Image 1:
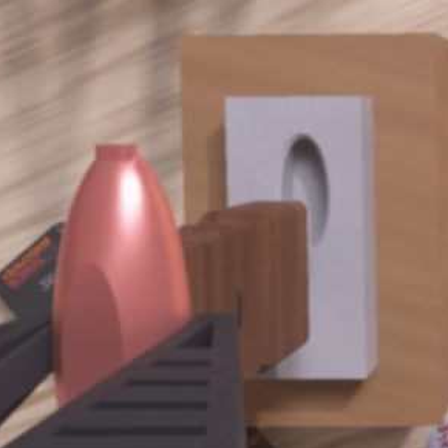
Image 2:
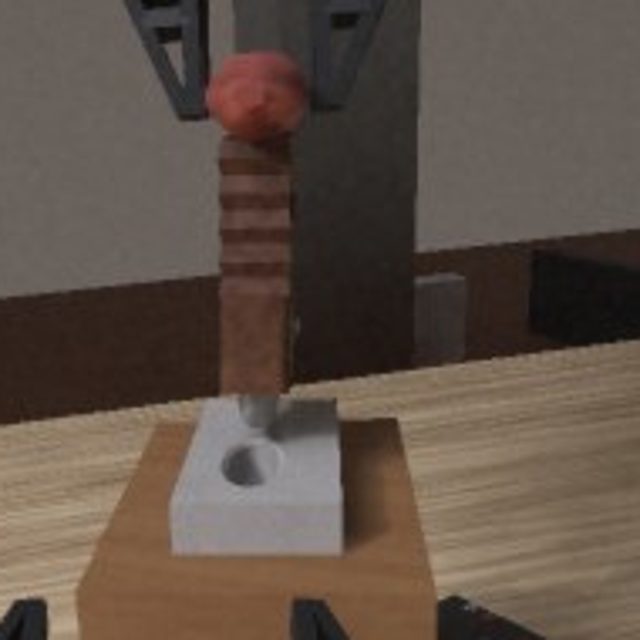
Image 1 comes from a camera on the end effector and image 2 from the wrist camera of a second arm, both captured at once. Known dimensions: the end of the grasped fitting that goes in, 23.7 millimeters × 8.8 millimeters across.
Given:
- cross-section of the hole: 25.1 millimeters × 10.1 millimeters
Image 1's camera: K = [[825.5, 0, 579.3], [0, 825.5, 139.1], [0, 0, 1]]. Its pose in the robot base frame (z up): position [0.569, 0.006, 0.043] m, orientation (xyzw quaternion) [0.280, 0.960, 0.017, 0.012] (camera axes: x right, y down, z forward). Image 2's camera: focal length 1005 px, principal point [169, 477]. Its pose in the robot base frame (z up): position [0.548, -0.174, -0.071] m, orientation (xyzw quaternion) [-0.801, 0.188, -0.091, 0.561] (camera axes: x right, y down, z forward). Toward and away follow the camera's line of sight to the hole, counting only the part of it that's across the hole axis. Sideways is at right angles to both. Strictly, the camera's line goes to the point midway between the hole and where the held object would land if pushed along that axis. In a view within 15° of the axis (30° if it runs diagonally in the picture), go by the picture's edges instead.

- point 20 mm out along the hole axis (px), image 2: [248, 360]
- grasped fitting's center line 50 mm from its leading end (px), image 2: [258, 158]
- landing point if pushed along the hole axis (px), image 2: [259, 436]
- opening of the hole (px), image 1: [302, 194]

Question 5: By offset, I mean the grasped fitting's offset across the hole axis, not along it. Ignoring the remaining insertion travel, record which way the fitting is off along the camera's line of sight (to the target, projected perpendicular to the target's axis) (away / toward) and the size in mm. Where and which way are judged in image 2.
Away, 14.8 mm

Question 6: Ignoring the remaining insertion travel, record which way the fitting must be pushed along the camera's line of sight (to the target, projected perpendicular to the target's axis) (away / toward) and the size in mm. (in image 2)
Toward, 14.8 mm

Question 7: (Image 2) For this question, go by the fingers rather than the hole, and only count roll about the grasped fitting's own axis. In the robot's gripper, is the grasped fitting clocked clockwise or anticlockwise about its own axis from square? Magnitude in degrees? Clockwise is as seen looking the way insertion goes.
0 degrees

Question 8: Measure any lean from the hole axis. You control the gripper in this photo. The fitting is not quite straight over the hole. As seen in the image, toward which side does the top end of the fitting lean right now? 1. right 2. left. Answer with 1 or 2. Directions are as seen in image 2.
1

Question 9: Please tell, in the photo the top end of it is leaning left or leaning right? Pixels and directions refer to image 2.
right
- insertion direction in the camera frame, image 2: [0.07, 0.93, 0.35]
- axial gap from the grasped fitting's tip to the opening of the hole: 5.0 mm
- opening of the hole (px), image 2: [252, 460]
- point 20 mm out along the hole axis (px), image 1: [266, 205]
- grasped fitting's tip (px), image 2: [258, 413]
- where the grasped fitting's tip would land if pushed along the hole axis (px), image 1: [301, 261]
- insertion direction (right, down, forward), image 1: [0.01, -0.04, 1.00]
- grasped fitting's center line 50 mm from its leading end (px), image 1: [166, 324]

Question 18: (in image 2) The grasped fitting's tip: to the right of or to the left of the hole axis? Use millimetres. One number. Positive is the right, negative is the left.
1.5

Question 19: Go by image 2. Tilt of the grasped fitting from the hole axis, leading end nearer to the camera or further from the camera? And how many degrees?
further, 1 degree
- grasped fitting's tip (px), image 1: [293, 266]

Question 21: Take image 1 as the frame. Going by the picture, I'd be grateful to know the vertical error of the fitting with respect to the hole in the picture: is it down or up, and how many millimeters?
Down, 13.6 mm

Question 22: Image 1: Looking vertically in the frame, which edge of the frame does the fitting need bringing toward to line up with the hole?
The top edge
